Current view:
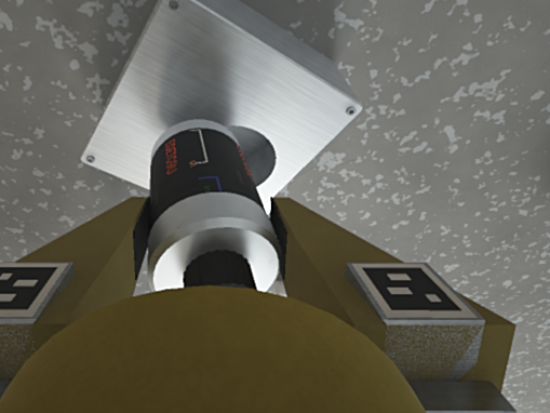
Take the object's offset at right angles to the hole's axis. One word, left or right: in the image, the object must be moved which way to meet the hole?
right
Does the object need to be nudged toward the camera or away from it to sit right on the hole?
Away from it
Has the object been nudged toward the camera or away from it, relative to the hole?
Toward it
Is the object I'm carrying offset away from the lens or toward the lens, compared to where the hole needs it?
It's offset toward the lens.
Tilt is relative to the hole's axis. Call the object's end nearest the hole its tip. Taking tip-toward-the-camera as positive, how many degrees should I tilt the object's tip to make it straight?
7 degrees
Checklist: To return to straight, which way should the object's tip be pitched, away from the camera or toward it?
The tip should be pitched 7° toward the camera.
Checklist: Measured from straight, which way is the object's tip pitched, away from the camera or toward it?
The tip is pitched 7° away from the camera.
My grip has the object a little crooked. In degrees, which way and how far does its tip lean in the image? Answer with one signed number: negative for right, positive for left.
8°
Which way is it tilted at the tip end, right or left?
left
